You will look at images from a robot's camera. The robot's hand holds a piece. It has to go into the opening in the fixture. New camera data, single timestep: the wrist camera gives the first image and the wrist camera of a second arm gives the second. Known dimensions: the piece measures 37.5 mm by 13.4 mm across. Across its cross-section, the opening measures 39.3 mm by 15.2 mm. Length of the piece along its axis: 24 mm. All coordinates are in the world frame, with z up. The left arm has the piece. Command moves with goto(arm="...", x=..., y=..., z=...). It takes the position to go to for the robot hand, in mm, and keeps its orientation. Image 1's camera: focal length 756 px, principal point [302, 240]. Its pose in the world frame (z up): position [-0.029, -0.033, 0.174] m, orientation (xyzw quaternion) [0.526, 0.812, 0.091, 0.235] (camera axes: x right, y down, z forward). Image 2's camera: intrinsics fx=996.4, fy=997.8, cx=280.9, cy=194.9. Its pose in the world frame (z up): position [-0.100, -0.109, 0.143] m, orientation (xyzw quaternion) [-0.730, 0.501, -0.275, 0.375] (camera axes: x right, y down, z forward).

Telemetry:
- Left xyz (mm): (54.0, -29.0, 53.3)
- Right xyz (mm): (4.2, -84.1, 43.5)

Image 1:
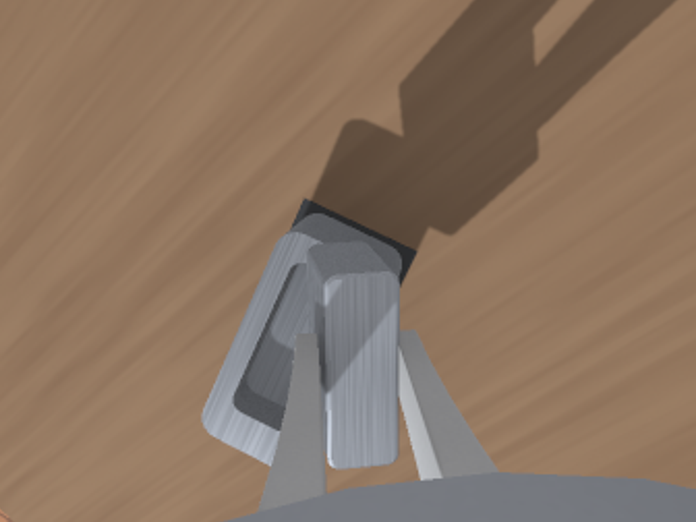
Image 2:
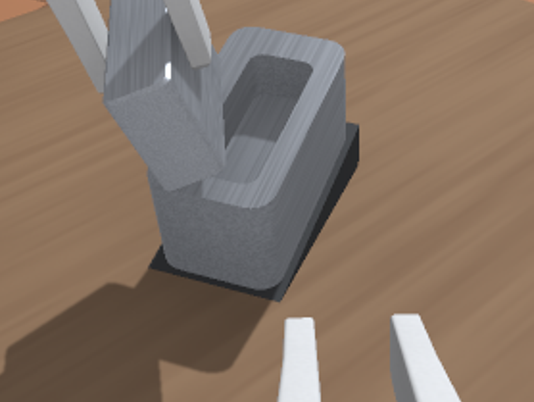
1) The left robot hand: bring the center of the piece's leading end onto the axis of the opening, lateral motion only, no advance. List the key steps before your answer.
Now at (54.0, -29.0, 53.3)
Move by (11.7, -7.8, 2.8)
x: 54.0 + 11.7 = 65.7
y: -29.0 - 7.8 = -36.8
z: 53.3 + 2.8 = 56.1
Answer: goto(arm="left", x=65.7, y=-36.8, z=56.1)
